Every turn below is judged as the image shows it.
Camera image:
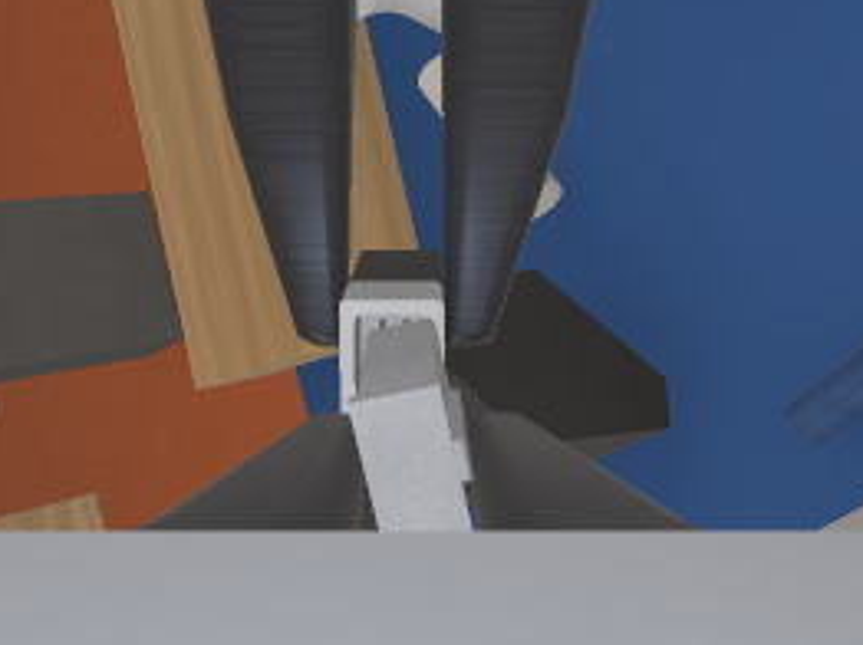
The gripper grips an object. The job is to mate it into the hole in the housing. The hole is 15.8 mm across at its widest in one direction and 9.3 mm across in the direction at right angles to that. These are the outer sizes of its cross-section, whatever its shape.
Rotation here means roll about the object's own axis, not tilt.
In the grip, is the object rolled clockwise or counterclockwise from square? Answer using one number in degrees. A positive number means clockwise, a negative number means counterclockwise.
-12.4
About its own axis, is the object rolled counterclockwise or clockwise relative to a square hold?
counterclockwise
